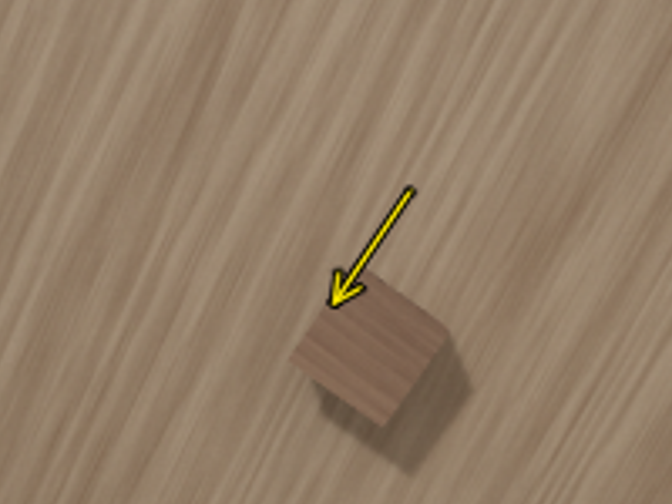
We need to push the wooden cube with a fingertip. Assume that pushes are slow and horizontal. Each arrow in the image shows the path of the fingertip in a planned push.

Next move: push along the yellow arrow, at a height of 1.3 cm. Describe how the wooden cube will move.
It slides, and turns counterclockwise by about 30° (seen from above).
